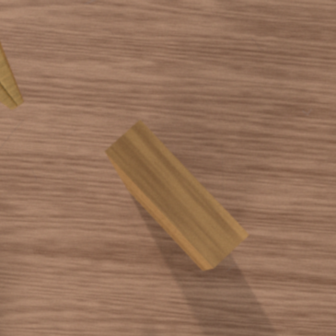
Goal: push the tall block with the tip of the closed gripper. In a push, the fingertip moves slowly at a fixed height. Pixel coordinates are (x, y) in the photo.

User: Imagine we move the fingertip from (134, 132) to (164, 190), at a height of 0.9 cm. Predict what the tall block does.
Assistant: It slides along with almost no turn.
